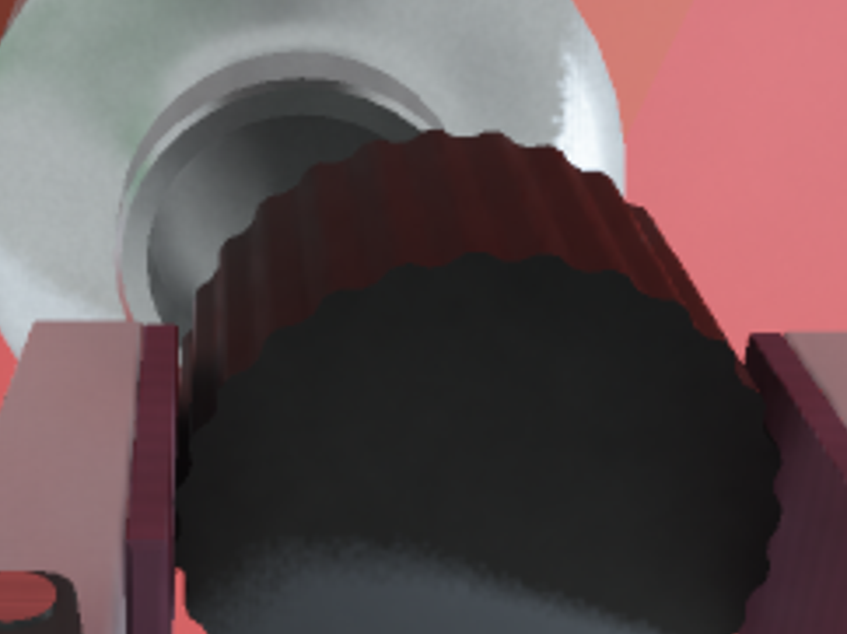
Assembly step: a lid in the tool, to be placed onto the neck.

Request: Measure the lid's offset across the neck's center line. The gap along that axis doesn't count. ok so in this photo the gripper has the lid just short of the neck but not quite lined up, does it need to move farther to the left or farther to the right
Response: farther to the left
